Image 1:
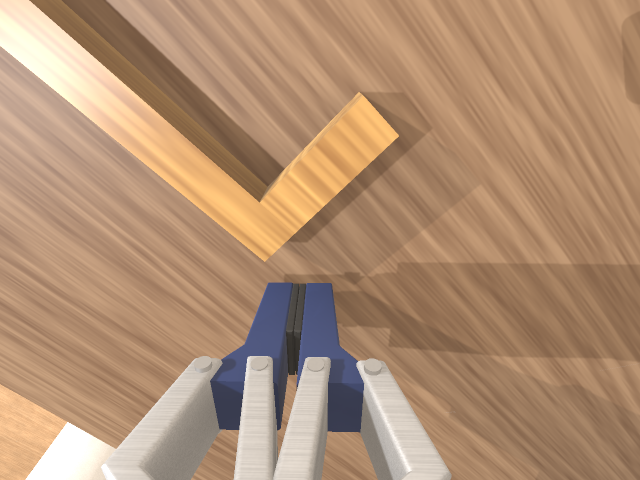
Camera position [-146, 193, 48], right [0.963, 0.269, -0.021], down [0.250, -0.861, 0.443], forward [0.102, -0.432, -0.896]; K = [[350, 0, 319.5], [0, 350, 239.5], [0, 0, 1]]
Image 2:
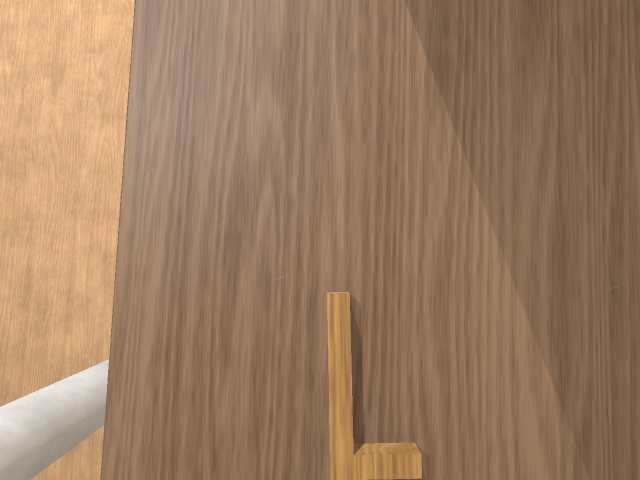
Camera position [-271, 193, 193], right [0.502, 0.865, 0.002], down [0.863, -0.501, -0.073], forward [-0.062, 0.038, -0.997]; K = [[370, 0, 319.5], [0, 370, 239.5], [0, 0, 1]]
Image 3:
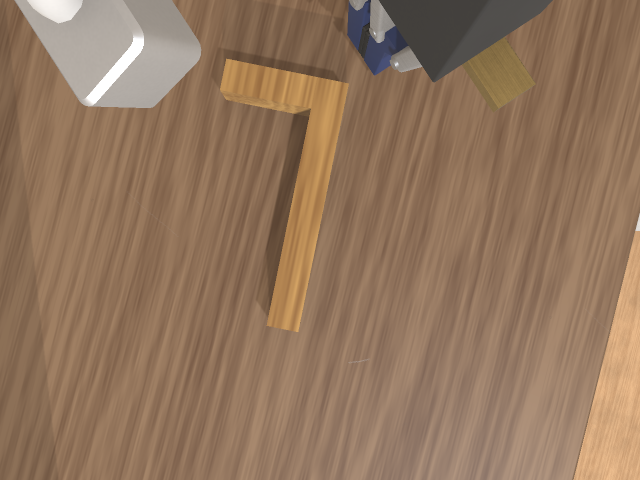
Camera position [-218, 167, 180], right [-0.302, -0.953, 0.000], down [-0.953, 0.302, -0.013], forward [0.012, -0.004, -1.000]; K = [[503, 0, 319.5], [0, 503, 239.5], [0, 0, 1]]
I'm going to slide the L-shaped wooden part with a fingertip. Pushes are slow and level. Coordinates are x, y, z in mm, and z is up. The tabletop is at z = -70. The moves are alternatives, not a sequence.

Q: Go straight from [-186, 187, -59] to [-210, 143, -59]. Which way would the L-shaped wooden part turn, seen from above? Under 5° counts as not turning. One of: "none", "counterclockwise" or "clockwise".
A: counterclockwise

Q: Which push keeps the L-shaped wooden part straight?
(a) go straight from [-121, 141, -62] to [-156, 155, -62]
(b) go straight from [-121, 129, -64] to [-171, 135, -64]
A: (a)

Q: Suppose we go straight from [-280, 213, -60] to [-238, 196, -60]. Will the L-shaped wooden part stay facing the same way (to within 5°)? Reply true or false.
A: true
